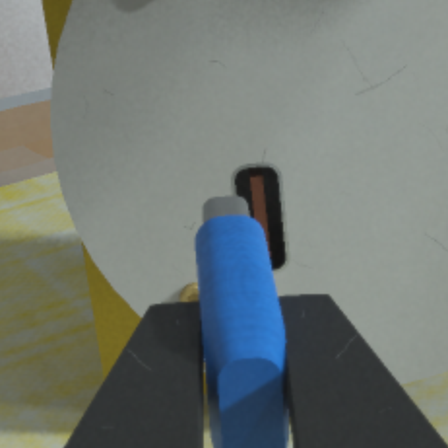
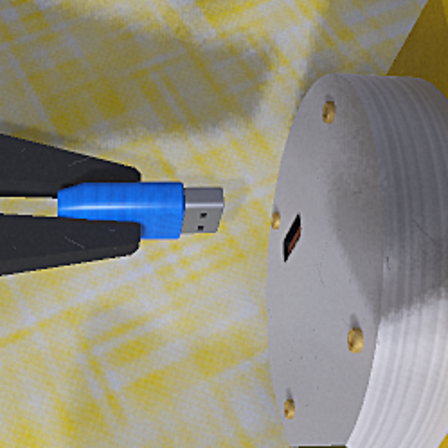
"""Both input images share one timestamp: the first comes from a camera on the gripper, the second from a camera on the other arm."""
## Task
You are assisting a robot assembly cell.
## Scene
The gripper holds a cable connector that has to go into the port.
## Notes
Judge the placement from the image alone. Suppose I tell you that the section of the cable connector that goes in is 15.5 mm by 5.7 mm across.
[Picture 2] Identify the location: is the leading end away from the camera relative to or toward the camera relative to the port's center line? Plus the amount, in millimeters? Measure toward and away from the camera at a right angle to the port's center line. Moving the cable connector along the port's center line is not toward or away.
toward, 1 mm

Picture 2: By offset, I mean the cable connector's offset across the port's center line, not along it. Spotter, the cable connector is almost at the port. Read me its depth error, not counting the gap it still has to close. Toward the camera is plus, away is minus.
+1 mm

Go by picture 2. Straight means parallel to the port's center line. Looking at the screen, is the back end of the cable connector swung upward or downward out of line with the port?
downward

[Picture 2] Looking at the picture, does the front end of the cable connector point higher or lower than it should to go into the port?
higher

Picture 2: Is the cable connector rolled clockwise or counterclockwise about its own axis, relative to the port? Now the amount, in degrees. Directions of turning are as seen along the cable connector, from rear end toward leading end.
clockwise, 3°

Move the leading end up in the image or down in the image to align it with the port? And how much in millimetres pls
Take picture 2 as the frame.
down, 6 mm

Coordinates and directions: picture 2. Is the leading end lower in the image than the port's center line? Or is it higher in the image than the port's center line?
higher

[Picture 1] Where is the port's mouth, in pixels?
(260, 219)

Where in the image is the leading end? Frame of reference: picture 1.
(227, 251)

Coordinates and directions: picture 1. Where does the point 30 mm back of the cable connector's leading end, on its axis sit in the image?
(246, 377)

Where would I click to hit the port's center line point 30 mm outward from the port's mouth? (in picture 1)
(271, 314)

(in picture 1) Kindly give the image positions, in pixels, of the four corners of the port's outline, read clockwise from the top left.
(233, 169), (277, 164), (287, 268), (245, 273)

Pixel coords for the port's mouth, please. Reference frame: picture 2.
(291, 238)

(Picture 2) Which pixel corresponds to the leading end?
(219, 210)

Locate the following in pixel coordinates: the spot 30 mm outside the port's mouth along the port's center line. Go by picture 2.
(165, 232)

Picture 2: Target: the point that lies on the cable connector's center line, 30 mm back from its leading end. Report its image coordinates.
(92, 212)

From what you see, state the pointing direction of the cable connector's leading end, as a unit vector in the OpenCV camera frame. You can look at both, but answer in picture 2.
[1.00, -0.01, -0.02]

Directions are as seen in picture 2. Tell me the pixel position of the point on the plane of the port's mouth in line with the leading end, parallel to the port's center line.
(294, 214)

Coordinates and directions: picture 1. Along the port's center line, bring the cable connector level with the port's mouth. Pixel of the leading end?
(225, 201)
